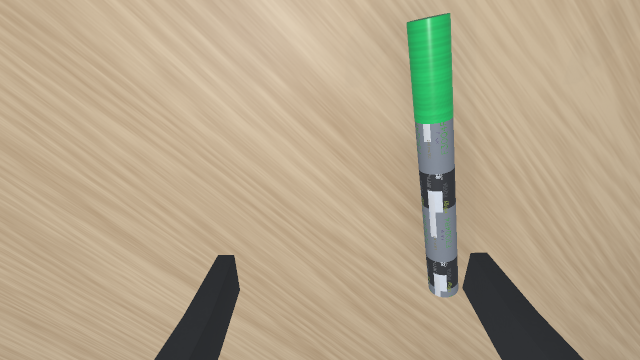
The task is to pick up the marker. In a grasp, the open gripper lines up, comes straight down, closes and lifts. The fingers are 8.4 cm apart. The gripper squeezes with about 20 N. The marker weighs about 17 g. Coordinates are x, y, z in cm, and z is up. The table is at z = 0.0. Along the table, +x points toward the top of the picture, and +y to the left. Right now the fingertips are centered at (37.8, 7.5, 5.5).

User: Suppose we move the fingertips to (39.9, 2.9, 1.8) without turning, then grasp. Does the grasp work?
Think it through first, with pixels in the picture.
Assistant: Open fingertips: (355, 178) and (545, 176)
Their height above the table: 1.8 cm
Way in: clear.
Between the pads: nothing. They close 0.2 cm short of it.
Answer: No

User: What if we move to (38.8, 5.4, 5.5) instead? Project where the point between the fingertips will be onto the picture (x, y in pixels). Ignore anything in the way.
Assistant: (413, 249)

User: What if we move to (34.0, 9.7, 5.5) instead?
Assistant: (296, 341)

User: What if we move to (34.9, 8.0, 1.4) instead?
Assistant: (334, 259)
